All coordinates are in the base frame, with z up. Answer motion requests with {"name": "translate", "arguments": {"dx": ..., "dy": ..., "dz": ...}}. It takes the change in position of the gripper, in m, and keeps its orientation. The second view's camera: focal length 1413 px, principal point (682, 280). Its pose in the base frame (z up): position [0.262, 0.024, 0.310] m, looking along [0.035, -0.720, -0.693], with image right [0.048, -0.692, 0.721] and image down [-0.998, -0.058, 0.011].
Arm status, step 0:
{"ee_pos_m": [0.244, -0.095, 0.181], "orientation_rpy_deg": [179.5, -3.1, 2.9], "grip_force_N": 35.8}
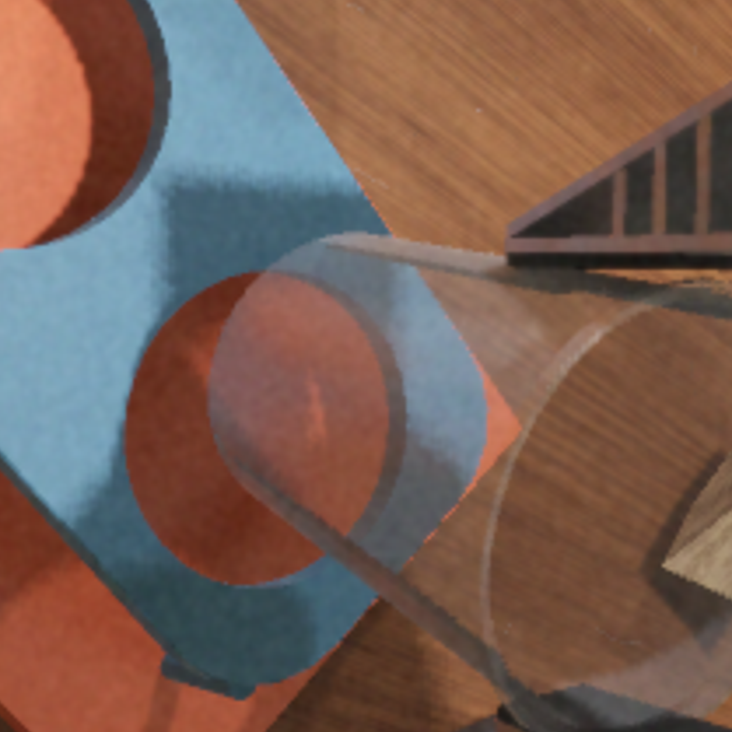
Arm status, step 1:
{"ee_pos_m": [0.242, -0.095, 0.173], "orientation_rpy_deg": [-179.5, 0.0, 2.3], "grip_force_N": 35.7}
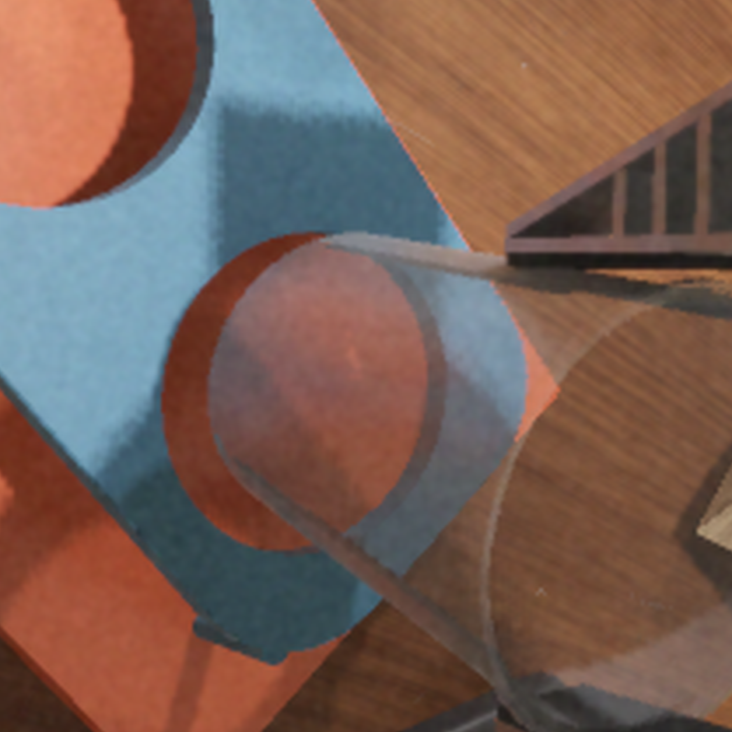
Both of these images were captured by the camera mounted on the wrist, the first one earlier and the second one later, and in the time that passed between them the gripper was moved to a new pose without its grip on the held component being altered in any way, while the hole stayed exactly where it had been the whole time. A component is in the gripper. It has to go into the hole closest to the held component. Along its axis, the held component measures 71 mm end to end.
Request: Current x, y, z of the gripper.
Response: [0.242, -0.095, 0.173]
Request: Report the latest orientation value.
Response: [-179.5, 0.0, 2.3]
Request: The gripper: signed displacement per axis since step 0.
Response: [-0.002, 0.000, -0.008]
